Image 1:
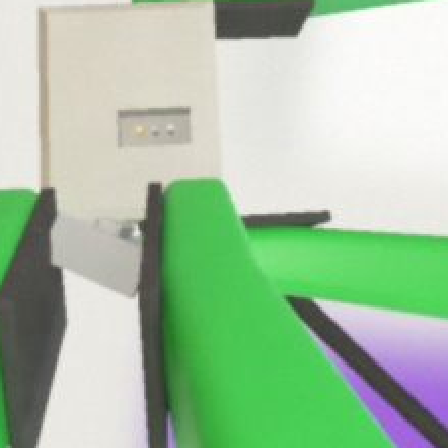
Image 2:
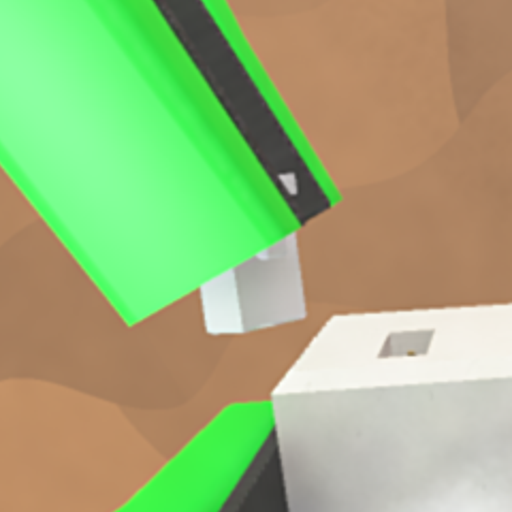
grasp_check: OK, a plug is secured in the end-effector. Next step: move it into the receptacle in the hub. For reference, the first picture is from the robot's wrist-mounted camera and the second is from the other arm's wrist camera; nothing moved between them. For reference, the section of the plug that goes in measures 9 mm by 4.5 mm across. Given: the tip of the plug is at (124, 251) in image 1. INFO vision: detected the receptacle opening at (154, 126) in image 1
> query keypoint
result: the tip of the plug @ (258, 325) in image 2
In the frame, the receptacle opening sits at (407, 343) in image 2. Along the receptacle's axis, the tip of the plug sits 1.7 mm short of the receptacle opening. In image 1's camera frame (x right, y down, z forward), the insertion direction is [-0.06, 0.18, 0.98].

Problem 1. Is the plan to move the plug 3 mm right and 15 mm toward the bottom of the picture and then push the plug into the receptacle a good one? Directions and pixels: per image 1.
No. That move goes the wrong way. Swing the plug's tail end 7° right and 2° toward the top of the picture, pivoting on its leading end. Turn it 27° counterclockwise, as seen from its tail end. Move the plug 3 mm right and 15 mm toward the top of the picture. Then guide it straight in.
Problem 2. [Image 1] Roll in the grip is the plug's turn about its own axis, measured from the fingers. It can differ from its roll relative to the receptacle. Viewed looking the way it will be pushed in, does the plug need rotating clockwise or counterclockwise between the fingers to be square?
counterclockwise
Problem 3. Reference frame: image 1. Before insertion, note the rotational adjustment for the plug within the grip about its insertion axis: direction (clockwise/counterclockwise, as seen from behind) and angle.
Counterclockwise, 27°
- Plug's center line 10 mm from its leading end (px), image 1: (105, 254)
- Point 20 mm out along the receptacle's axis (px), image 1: (144, 96)
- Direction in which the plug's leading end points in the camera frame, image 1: [0.07, 0.15, 0.99]
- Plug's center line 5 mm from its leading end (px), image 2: (251, 276)
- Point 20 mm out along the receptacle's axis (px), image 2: (384, 136)
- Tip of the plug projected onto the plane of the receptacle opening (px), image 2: (261, 342)
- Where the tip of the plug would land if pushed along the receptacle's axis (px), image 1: (125, 251)
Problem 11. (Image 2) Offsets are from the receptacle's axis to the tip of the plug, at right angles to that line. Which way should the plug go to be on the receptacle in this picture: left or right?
right
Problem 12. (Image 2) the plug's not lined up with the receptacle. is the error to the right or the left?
to the left
